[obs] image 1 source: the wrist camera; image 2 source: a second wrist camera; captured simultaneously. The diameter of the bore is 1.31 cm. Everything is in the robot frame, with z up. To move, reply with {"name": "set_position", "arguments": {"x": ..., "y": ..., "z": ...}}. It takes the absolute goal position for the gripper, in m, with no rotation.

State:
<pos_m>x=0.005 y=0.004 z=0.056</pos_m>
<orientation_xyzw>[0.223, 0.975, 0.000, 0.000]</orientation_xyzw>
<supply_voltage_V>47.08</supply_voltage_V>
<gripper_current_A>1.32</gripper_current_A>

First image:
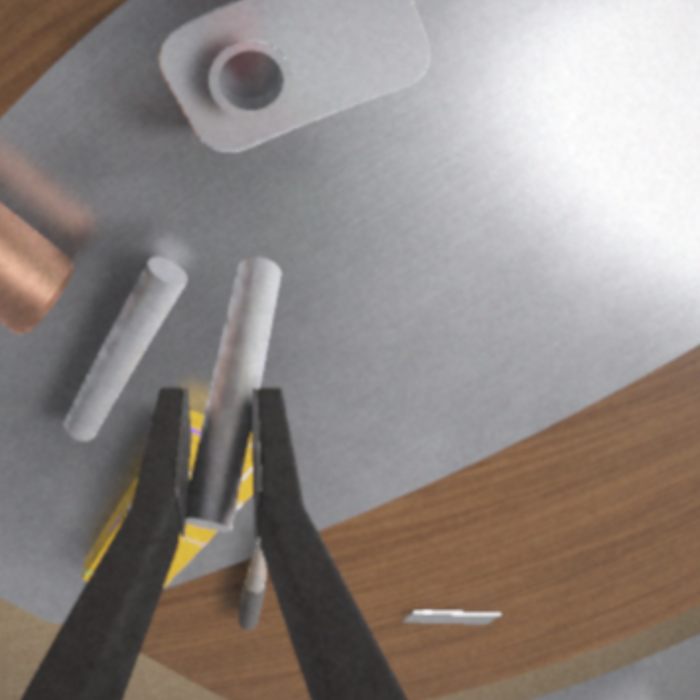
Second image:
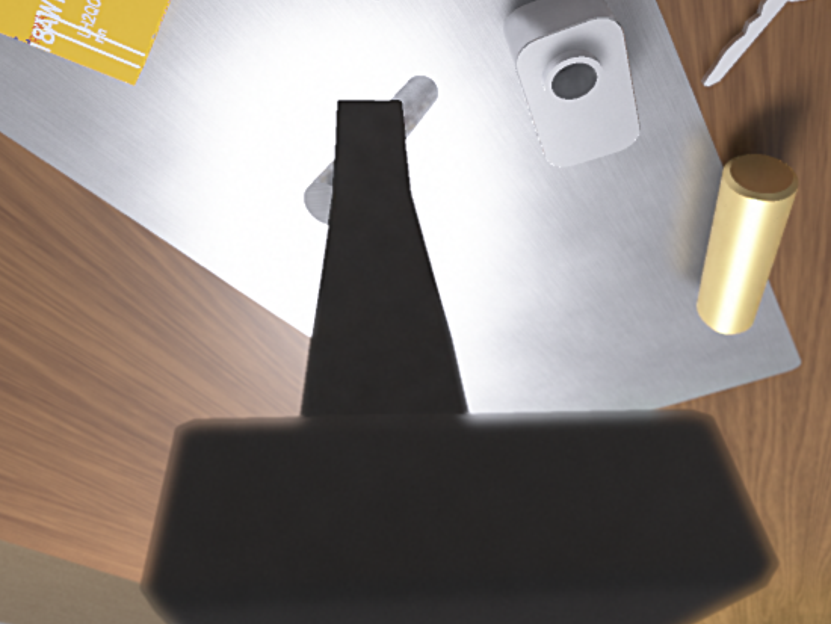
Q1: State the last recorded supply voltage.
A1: 47.08 V

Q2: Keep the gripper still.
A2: {"name": "set_position", "arguments": {"x": 0.005, "y": 0.004, "z": 0.056}}

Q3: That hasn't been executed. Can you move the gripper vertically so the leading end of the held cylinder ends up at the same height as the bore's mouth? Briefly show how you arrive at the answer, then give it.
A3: Now at x=0.005 y=0.004 z=0.056
Move by x=0.000 y=0.000 z=-0.002
x: 0.005 + 0.000 = 0.005
y: 0.004 + 0.000 = 0.004
z: 0.056 - 0.002 = 0.054
Answer: {"name": "set_position", "arguments": {"x": 0.005, "y": 0.004, "z": 0.054}}
